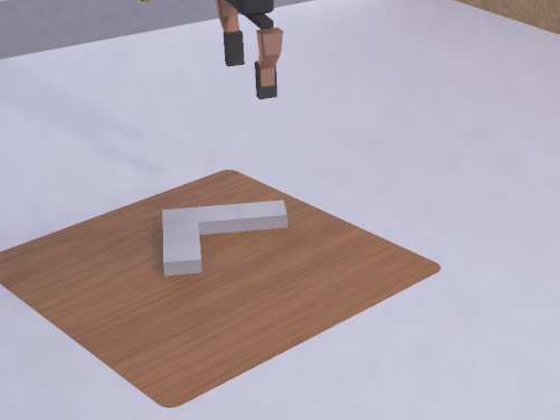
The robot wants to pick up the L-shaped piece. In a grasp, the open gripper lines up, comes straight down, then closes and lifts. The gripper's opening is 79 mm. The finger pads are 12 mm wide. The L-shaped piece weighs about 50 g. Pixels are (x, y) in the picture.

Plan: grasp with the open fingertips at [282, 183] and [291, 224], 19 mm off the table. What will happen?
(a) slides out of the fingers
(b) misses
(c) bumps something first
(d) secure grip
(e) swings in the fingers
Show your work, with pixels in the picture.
Way in: clear.
Between the pads: nothing. They close 7 mm short of it.
Answer: b
